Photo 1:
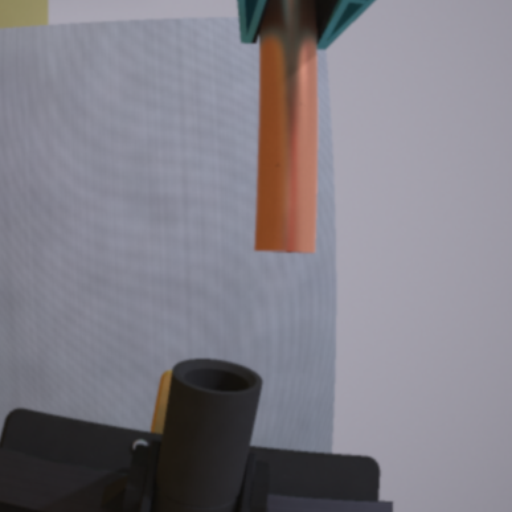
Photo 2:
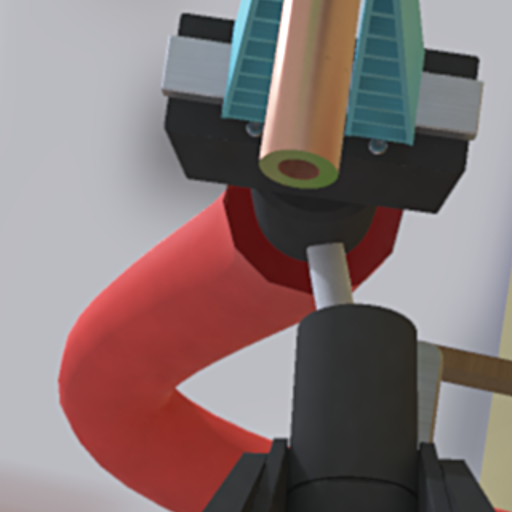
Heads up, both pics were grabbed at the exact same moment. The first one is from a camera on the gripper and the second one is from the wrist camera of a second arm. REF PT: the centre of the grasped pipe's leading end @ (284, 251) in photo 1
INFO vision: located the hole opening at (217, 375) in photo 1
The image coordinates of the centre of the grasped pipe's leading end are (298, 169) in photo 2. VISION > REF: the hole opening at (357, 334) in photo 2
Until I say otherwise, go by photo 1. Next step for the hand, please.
Tilt the grasped pipe's rear end 5.9° right and 11.1° closer to the camera, pivoting on its tip. Shift the grasped pipe 9.4 mm left and 7.7 mm closer to the camera. Then slide it straight in.
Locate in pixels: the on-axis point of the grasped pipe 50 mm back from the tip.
(287, 21)
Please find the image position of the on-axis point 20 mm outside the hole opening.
(232, 280)
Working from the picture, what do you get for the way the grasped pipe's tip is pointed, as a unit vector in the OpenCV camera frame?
[-0.06, 0.99, -0.13]
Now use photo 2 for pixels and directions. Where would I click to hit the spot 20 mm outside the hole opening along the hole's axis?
(360, 226)
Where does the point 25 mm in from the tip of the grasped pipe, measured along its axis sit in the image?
(318, 33)
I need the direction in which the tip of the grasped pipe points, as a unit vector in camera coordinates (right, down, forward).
[-0.12, 0.96, -0.24]
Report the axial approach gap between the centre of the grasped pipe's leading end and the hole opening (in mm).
25.8 mm
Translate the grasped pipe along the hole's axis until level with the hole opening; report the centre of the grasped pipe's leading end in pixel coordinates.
(288, 310)
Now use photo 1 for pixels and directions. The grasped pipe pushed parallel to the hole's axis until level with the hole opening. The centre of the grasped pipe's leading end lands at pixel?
(264, 369)
